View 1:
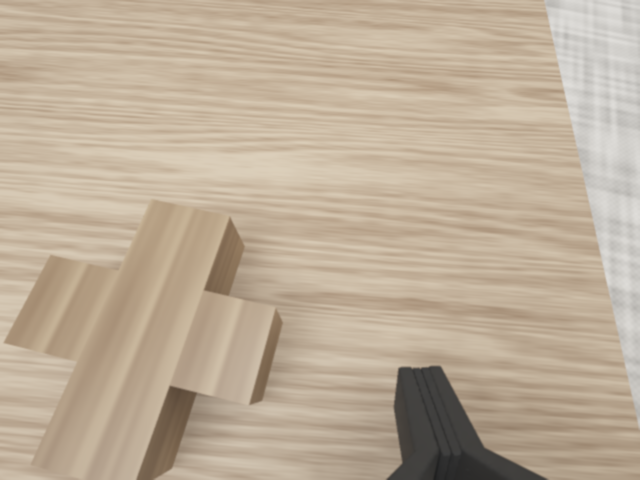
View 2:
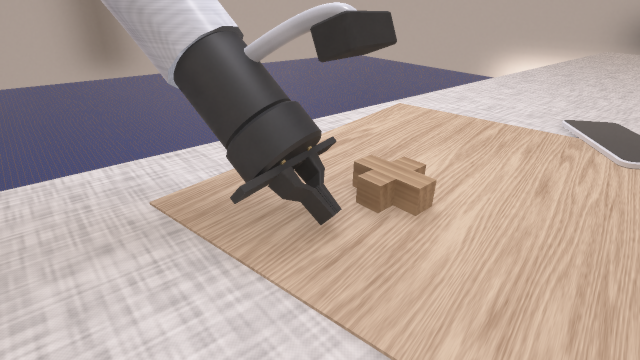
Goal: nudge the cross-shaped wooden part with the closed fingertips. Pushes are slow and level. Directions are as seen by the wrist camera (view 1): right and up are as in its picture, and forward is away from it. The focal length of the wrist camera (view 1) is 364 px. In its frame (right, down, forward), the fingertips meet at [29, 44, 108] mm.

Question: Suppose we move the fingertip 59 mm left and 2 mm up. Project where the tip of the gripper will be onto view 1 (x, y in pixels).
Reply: [218, 381]

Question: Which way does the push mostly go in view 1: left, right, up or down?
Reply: left

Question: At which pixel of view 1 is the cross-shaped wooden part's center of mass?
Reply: [161, 331]

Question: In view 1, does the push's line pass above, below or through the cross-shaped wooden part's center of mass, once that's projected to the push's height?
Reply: Below it

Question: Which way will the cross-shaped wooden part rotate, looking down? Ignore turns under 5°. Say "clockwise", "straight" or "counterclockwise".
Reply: clockwise
